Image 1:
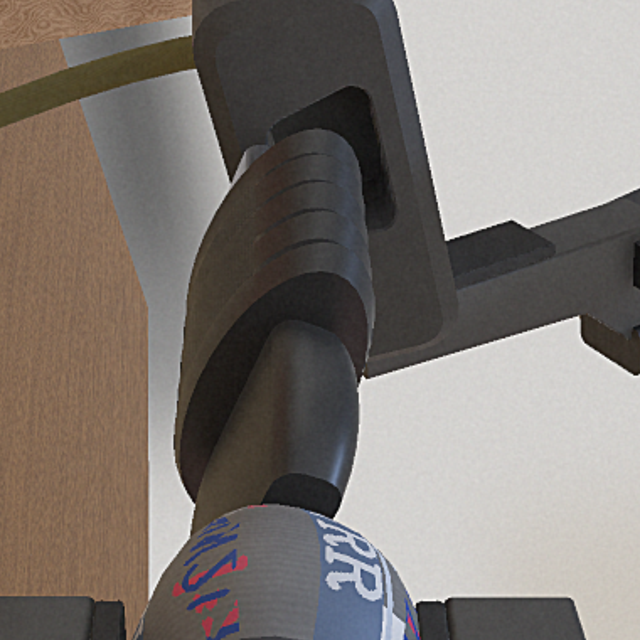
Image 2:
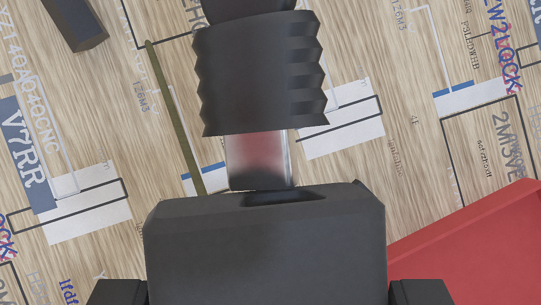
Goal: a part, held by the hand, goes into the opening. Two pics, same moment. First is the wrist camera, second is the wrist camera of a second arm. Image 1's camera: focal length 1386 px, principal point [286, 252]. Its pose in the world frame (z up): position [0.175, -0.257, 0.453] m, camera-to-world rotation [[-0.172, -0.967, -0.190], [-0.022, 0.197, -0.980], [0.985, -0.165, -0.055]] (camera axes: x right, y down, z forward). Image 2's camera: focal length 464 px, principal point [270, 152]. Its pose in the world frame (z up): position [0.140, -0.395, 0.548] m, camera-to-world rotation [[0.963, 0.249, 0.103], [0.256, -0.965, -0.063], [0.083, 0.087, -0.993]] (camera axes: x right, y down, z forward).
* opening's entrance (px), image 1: [330, 169]
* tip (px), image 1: [271, 198]
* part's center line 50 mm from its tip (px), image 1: [270, 507]
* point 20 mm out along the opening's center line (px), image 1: [349, 258]
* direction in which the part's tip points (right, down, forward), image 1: [-0.01, -0.53, 0.85]
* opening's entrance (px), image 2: [279, 196]
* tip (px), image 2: [268, 186]
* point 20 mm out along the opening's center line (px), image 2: [273, 102]
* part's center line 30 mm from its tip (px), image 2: [254, 53]
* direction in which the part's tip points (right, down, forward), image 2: [0.10, 0.99, 0.06]
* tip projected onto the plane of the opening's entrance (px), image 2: [268, 191]
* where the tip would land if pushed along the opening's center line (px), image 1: [271, 194]
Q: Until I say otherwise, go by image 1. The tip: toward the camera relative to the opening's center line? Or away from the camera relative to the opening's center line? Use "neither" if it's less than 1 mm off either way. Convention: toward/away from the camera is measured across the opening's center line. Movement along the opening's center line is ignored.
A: away
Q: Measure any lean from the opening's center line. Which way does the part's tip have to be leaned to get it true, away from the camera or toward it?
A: Away
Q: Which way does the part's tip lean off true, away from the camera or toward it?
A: Toward
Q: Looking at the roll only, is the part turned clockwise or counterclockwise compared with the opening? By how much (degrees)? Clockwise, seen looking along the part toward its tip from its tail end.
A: clockwise, 35.4°
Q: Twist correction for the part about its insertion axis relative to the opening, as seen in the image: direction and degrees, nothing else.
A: counterclockwise 35.4°
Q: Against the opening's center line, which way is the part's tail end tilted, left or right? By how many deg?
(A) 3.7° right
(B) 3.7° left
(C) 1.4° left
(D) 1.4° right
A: B
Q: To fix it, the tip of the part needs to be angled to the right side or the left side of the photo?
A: It needs to be angled to the left side.
